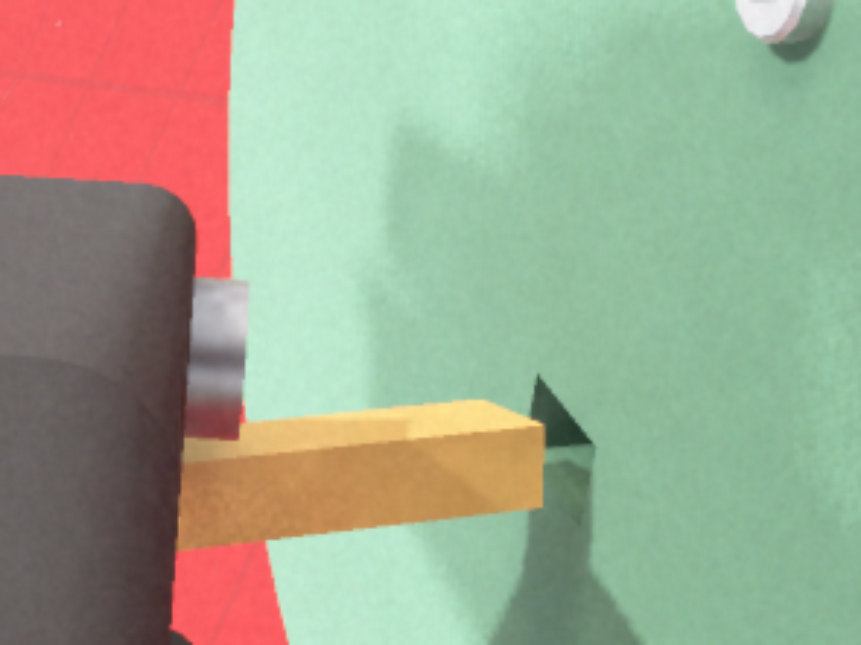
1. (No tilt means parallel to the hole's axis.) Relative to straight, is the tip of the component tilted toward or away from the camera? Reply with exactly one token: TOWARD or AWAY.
AWAY

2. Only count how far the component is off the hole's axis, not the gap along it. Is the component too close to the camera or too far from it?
Too close

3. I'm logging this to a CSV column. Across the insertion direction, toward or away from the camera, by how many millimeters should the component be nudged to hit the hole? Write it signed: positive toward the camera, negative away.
-2

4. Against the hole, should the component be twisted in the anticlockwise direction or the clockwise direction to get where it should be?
clockwise

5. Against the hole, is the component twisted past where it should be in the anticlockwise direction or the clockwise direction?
anticlockwise

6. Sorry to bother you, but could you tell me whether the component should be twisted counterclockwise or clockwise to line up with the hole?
Clockwise
